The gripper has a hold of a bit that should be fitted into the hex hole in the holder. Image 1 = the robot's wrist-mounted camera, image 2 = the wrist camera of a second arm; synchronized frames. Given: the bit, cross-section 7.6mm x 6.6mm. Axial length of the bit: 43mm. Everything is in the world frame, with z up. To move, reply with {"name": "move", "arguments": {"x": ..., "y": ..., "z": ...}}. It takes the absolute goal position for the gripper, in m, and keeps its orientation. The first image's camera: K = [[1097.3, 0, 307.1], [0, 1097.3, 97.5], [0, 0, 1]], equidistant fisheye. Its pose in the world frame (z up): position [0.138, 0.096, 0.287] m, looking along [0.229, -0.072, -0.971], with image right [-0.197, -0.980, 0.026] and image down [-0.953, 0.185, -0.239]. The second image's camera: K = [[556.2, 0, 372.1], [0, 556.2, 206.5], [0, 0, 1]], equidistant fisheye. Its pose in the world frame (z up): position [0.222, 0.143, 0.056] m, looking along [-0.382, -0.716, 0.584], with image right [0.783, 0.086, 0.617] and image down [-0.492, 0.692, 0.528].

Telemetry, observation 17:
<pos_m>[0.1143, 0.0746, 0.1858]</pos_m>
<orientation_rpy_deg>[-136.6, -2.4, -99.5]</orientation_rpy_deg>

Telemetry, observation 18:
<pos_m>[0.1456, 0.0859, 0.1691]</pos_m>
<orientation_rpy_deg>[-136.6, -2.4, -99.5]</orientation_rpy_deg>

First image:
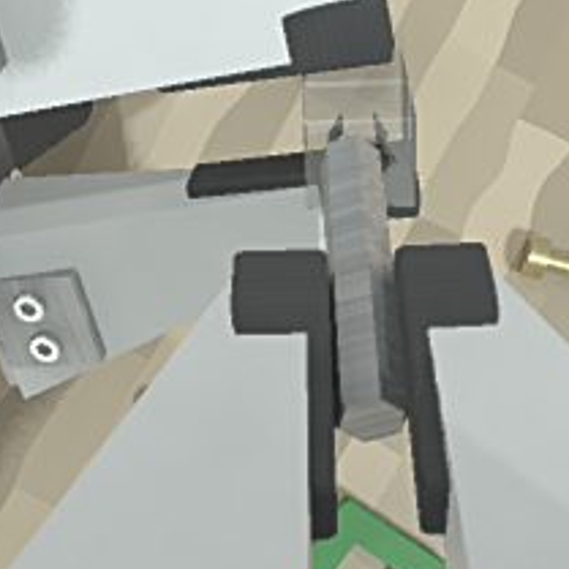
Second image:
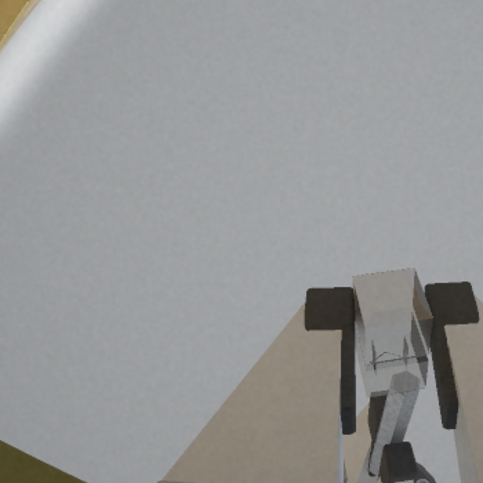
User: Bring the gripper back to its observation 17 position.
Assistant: {"name": "move", "arguments": {"x": 0.1143, "y": 0.0746, "z": 0.1858}}
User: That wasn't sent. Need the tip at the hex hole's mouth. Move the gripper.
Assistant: {"name": "move", "arguments": {"x": 0.1452, "y": 0.0842, "z": 0.1636}}
